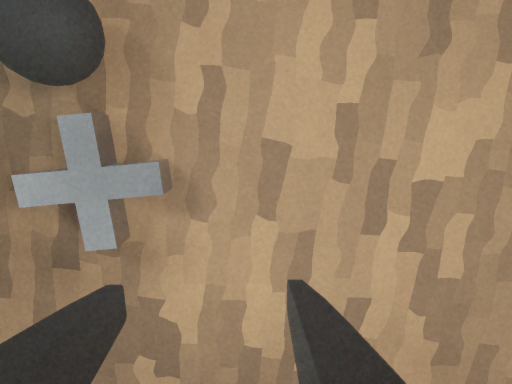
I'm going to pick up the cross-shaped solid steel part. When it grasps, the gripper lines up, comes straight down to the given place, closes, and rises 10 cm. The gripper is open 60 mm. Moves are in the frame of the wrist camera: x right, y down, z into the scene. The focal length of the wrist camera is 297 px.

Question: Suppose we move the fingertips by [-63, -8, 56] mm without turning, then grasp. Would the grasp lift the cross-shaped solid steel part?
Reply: Yes

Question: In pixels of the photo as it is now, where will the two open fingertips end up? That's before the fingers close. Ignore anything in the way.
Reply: [57, 250] and [164, 247]
